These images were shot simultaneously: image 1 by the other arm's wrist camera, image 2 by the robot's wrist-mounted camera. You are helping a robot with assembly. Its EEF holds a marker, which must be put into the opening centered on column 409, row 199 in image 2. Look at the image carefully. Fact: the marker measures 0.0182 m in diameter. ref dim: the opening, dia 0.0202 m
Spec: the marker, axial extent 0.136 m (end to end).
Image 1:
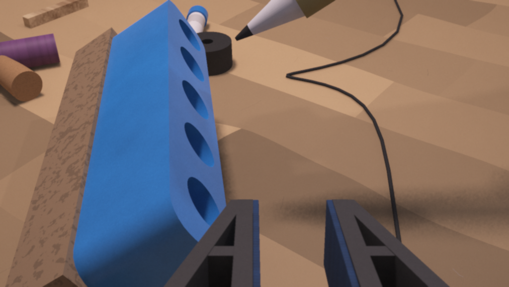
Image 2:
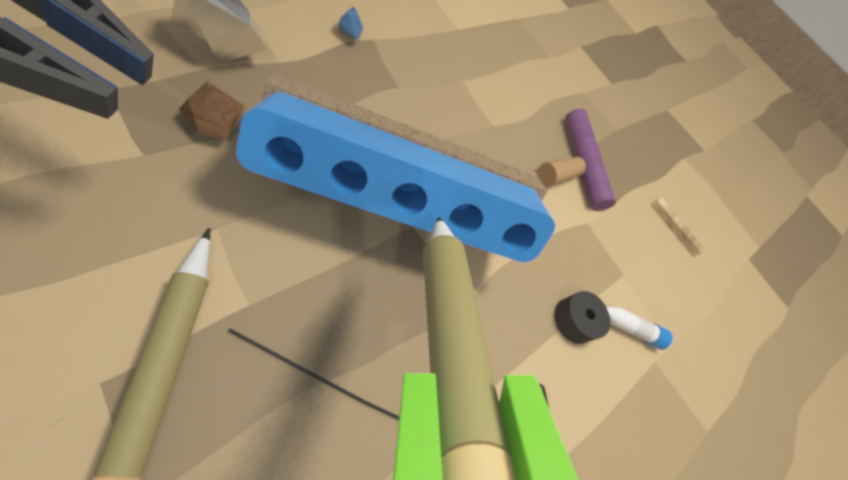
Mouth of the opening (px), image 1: (195,99)
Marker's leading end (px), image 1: (235,39)
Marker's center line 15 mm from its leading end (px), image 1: (264,20)
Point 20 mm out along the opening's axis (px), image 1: (233,76)
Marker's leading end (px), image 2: (438,218)
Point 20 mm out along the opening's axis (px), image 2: (409,216)
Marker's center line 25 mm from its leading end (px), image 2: (442,245)
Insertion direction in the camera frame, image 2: [-0.03, -0.50, 0.87]
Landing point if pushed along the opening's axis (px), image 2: (435,194)
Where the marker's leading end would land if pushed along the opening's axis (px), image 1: (183,73)

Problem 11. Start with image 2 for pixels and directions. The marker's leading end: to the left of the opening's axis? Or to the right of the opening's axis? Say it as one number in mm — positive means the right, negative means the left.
+15

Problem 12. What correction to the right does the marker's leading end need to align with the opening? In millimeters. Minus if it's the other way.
-15

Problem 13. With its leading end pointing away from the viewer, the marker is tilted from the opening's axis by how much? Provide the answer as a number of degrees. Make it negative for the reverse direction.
0.0

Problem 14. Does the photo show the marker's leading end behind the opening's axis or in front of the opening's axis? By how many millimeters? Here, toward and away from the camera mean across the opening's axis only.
2 mm in front

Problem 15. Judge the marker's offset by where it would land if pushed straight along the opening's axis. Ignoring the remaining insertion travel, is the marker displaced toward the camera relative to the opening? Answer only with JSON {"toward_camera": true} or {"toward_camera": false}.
{"toward_camera": true}

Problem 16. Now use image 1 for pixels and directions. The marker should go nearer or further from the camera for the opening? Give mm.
Nearer, 8 mm.

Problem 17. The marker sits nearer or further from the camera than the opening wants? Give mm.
Further, 8 mm.
